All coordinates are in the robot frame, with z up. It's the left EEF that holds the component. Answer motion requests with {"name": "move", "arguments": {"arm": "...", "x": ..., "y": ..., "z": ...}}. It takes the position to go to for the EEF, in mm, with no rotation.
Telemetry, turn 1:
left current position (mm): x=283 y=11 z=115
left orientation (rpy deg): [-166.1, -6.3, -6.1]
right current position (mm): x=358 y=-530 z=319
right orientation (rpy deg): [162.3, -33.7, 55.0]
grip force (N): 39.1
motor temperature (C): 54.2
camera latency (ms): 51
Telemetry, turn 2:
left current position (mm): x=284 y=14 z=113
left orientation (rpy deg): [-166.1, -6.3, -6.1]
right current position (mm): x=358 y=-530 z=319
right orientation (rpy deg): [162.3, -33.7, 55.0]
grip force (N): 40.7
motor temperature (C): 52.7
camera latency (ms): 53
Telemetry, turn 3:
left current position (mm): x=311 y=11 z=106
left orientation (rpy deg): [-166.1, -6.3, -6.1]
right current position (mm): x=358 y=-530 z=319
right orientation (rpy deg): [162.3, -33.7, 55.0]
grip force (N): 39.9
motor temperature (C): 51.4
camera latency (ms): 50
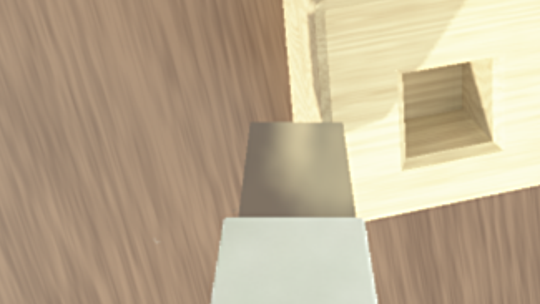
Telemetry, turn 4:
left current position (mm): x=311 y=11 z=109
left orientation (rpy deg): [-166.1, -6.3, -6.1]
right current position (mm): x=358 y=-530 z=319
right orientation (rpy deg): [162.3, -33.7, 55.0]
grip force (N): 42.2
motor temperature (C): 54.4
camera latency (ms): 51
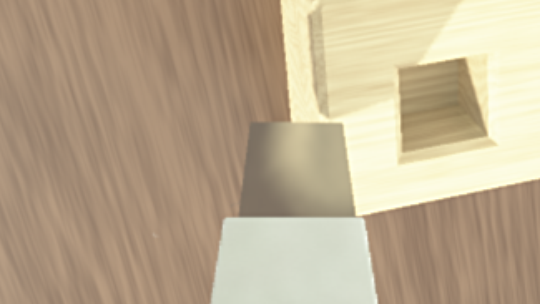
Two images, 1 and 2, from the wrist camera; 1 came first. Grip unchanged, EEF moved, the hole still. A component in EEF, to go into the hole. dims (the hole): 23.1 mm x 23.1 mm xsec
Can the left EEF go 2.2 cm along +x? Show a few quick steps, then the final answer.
Now at x=311 y=11 z=109
Move by x=22 y=0 z=0
x: 311 + 22 = 333
y: 11 + 0 = 11
z: 109 + 0 = 109
=> {"name": "move", "arguments": {"arm": "left", "x": 333, "y": 11, "z": 109}}
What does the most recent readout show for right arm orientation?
[162.3, -33.7, 55.0]
